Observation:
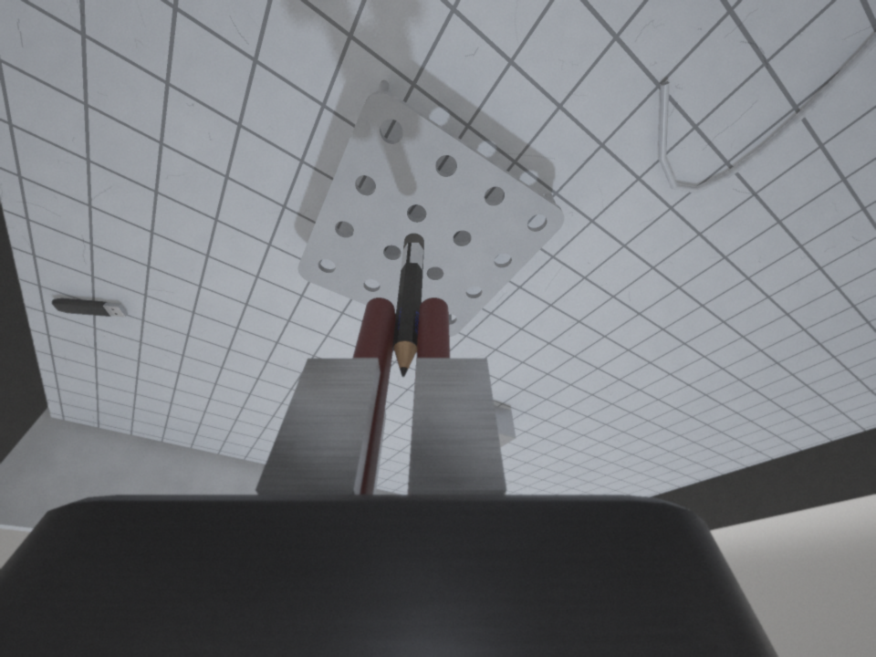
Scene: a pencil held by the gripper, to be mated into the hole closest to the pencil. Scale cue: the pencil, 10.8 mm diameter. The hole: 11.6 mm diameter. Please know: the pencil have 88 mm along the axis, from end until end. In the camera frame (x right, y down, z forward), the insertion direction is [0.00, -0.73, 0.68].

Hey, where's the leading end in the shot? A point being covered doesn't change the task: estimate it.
(414, 240)
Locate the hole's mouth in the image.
(416, 213)
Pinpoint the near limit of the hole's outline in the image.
(417, 204)
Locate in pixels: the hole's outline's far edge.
(416, 222)
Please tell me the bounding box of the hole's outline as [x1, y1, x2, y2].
[406, 204, 426, 222]
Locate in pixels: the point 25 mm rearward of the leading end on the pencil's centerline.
(411, 270)
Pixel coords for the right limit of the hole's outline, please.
(426, 214)
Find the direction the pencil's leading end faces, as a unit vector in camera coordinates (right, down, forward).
[0.00, -0.73, 0.68]
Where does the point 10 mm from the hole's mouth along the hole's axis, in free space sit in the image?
(415, 222)
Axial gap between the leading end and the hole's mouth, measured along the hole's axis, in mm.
29 mm
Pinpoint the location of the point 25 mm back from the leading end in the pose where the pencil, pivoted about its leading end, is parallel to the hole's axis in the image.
(412, 270)
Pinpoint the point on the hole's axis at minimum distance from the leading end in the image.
(414, 241)
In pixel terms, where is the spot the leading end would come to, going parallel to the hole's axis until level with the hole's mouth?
(416, 213)
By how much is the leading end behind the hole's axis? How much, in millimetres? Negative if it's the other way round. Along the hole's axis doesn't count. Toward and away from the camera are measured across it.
0
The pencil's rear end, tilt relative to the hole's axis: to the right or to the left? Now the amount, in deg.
Left, 0.1°
